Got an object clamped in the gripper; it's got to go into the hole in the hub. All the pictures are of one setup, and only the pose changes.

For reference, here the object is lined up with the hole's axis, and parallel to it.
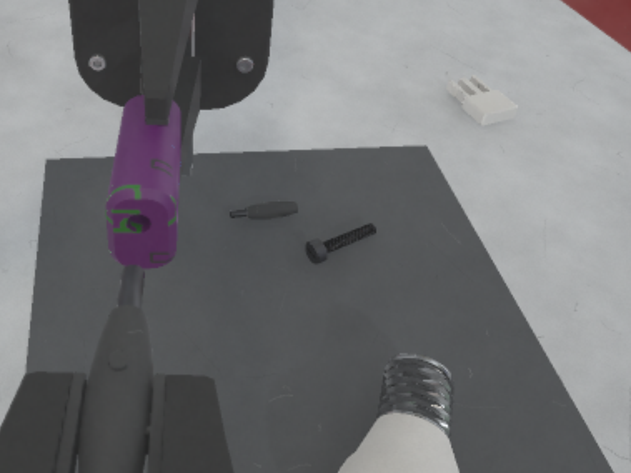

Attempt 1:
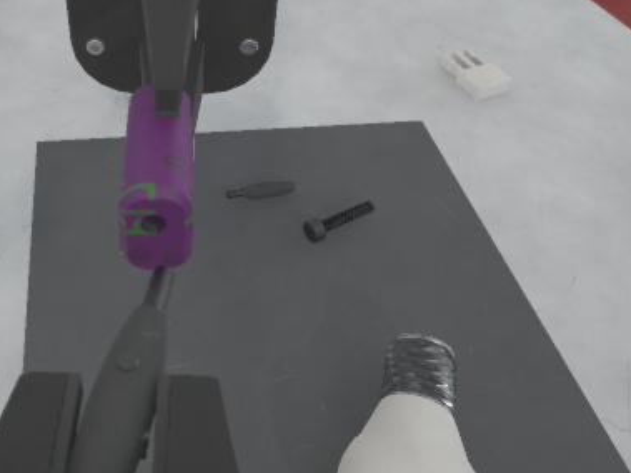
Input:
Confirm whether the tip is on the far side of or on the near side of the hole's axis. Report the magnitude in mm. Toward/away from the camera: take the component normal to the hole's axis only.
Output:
Far side, 4 mm
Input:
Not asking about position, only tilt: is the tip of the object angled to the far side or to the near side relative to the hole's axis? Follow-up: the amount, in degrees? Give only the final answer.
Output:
0°
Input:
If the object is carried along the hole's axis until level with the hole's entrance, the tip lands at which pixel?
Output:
(165, 242)

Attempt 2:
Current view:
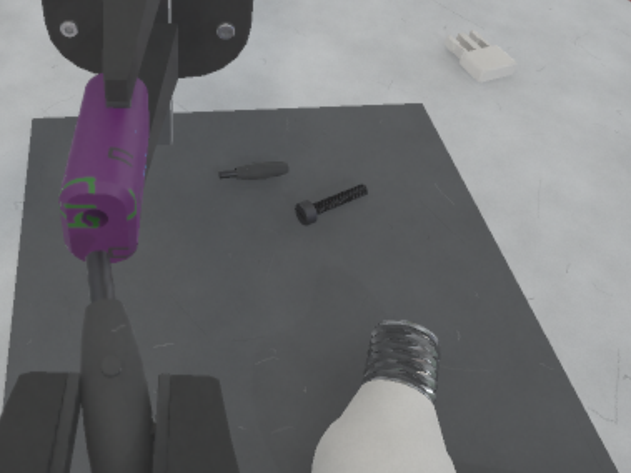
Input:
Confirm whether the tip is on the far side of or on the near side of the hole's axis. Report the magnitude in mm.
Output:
Far side, 2 mm
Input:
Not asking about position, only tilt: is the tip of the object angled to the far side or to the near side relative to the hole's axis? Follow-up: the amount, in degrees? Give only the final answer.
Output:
Near side, 5°
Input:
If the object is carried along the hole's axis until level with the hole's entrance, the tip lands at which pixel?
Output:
(101, 229)

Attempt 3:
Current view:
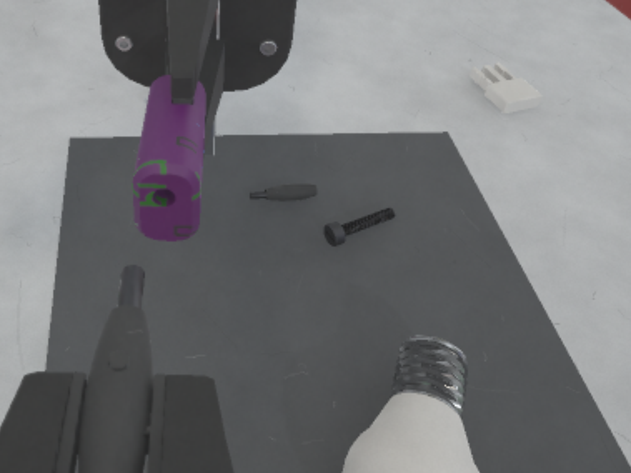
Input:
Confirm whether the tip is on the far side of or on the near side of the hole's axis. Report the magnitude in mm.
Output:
Far side, 1 mm
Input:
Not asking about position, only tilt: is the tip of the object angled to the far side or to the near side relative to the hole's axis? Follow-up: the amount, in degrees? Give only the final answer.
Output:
Far side, 2°
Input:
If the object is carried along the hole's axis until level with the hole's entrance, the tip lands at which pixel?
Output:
(145, 197)

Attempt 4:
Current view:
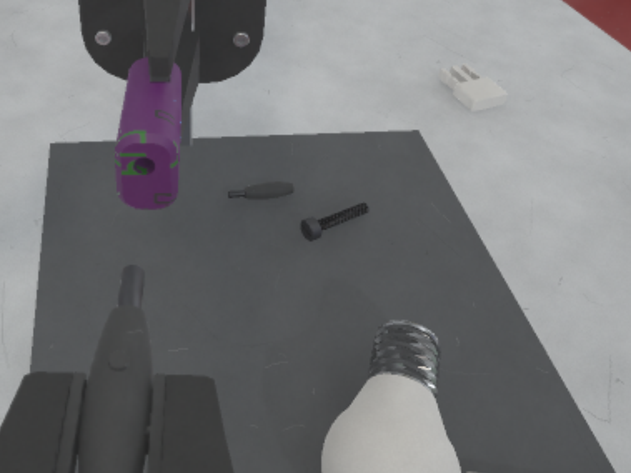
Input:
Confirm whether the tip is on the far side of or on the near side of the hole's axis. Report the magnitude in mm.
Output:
0 mm
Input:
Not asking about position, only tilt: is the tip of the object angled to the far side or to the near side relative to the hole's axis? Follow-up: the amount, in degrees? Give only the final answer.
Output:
0°
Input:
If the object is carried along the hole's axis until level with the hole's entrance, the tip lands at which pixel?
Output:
(145, 166)

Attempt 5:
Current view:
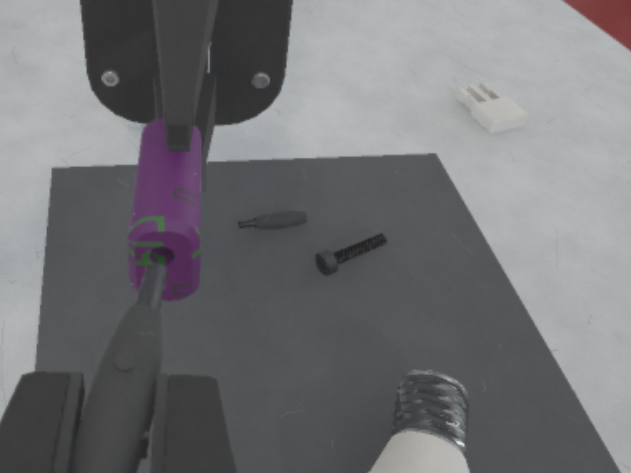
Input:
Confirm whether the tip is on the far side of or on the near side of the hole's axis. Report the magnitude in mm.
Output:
Near side, 3 mm
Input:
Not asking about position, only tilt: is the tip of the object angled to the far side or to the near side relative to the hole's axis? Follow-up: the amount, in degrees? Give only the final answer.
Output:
Near side, 3°
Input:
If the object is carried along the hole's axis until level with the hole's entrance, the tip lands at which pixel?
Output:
(159, 244)

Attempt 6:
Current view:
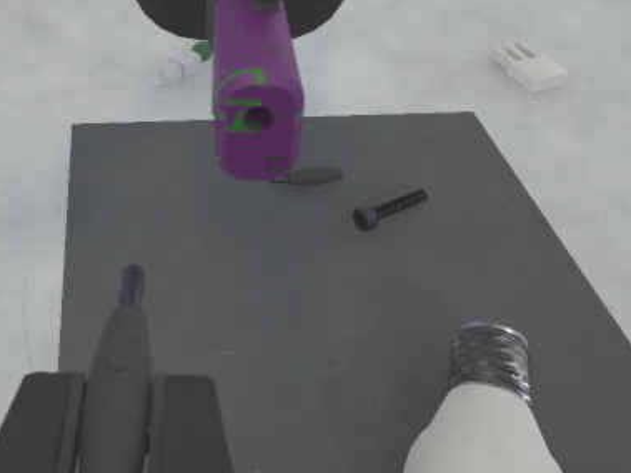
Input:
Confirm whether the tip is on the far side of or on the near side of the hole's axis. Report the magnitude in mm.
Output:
Far side, 28 mm
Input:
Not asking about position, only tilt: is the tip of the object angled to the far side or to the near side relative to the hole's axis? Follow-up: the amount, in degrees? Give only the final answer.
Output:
Far side, 1°
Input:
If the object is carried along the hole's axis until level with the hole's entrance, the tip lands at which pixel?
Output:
(134, 260)

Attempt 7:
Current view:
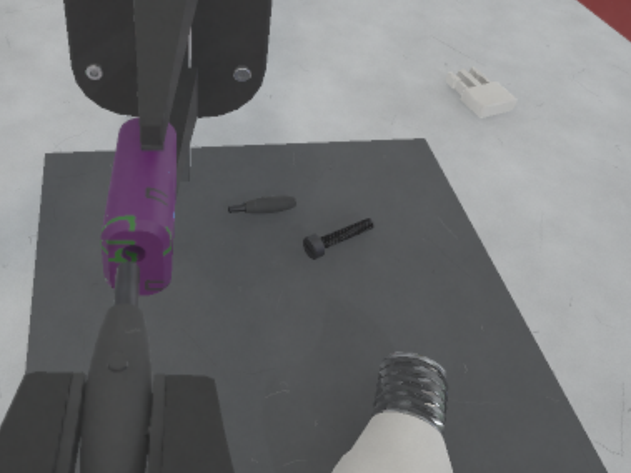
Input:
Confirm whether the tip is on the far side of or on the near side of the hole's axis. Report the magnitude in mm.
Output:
Near side, 6 mm
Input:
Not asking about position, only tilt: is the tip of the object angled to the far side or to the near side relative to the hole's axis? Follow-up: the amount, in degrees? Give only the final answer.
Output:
0°
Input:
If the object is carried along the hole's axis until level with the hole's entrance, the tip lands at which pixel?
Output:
(133, 229)
